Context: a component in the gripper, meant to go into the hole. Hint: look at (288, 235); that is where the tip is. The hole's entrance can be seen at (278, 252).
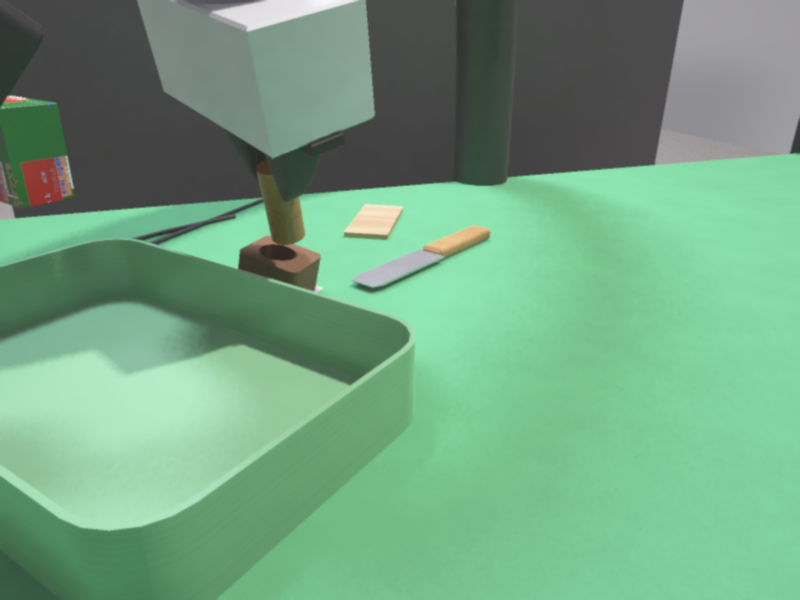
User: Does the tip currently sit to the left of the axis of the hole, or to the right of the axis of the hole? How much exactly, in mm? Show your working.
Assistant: Tip at (288, 235), hole at (278, 252)
Gap along the axis ≈ 11.3 mm
Pushed straight in, it lands at (286, 252)
Its miss has a component of 7.9 px to the right
Scale that way ≈ 1.7 px/mm
Offset = 7.9 / 1.7 = 4.6 mm
So: right, 4.6 mm
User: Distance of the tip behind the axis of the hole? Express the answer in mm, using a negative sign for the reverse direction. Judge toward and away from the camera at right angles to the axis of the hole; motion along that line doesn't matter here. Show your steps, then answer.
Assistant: Tip at (288, 235), hole at (278, 252)
Gap along the axis ≈ 11.3 mm
Pushed straight in, it lands at (286, 252)
Its miss has a component of 1.4 px away from the viewer
Scale that way ≈ 0.71 px/mm
Offset = 1.4 / 0.71 = 2.0 mm
So: 2.0
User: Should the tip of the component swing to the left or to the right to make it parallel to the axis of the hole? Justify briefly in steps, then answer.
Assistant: Tip at (288, 235)
20 mm back along its center line: (282, 206)
If it were straight, that would be at (293, 203)
The difference has a component of 9.8 px to the left
At about 1.77 px/mm, that's 9.8 / 1.77 = 5.5 mm
Its back end leans asin(5.5 / 20) = 16° that way, so its tip points to the right
So: left
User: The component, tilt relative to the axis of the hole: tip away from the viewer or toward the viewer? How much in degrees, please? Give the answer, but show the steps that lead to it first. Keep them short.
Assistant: Tip at (288, 235)
20 mm back along its center line: (282, 206)
If it were straight, that would be at (293, 203)
The difference has a component of 2.2 px toward the viewer
At about 0.63 px/mm, that's 2.2 / 0.63 = 3.5 mm
Its back end leans asin(3.5 / 20) = 10° that way, so its tip points away from the viewer
So: away, 10°
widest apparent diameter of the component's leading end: 35 px
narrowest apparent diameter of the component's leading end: 19 px
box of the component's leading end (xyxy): [271, 225, 305, 244]
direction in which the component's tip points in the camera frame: [0.05, 0.77, 0.64]
